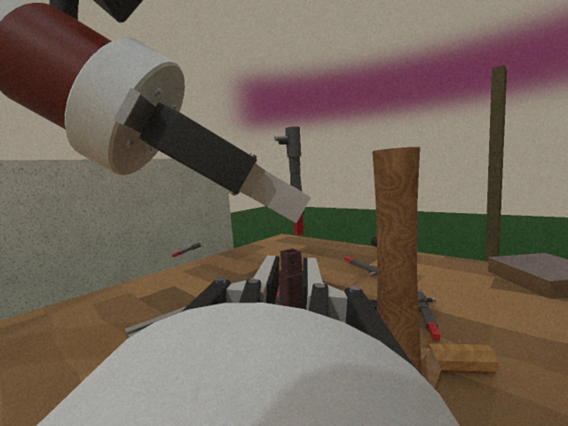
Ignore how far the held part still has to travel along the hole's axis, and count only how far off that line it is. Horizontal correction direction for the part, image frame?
left
